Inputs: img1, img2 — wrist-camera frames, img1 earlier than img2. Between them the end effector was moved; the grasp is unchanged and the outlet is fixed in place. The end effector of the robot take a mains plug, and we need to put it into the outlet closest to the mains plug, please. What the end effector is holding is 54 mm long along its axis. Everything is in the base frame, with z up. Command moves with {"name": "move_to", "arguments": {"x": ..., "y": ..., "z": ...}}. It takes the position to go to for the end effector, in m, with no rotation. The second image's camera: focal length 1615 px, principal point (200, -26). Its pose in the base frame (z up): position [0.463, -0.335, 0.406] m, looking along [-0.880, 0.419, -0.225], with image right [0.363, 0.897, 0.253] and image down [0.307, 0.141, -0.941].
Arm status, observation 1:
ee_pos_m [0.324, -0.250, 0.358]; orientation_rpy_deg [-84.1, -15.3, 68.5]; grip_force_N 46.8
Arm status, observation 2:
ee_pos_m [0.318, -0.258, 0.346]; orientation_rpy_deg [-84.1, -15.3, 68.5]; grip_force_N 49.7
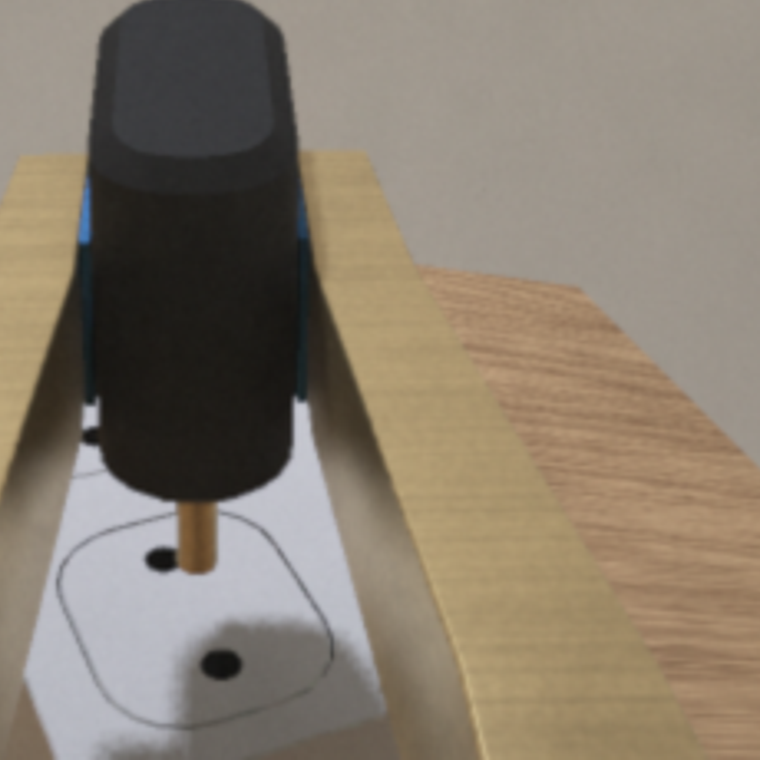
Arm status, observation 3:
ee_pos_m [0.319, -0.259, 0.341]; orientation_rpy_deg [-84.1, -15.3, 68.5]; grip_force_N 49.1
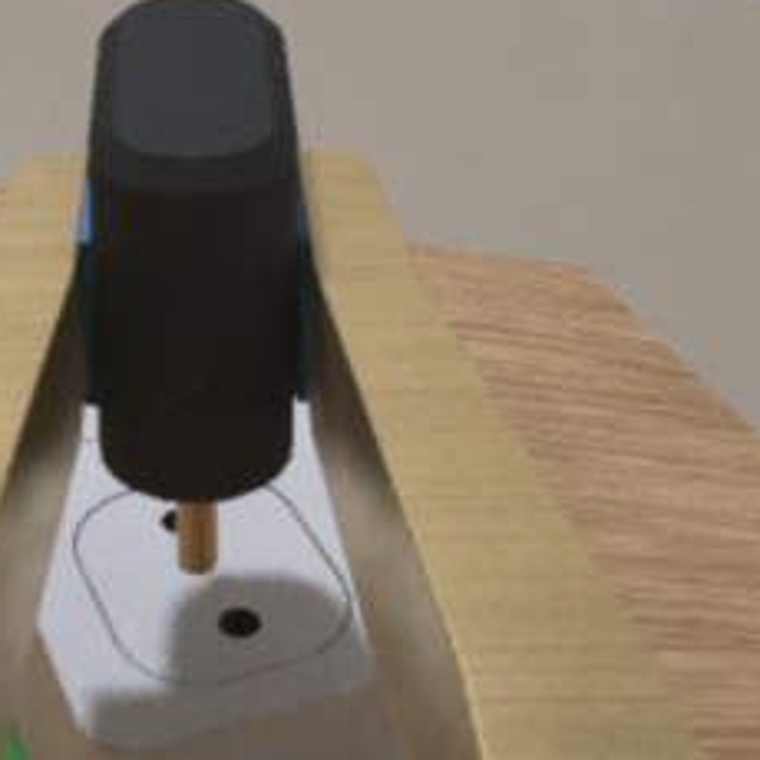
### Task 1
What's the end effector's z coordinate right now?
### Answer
0.341
